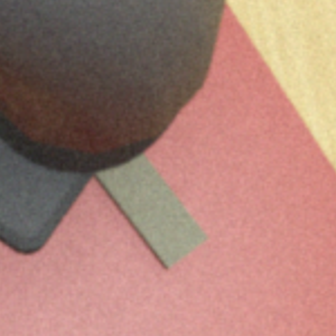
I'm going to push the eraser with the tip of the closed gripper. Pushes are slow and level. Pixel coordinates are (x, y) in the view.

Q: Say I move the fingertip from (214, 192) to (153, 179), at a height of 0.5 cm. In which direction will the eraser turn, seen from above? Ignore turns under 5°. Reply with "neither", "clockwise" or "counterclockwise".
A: counterclockwise

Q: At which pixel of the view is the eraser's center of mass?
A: (148, 204)
